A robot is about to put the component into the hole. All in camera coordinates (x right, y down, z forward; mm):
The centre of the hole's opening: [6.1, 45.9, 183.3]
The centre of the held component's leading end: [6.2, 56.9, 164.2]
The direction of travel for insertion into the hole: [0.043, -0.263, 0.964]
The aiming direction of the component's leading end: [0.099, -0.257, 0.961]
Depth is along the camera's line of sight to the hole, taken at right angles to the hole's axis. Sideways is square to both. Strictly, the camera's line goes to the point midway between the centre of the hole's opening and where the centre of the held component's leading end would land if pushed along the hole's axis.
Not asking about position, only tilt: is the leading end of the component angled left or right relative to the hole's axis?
right

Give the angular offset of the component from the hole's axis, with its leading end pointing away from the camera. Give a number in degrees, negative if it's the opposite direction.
0.3

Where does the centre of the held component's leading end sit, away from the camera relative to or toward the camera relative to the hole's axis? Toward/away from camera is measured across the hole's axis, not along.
away

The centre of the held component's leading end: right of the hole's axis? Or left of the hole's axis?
right
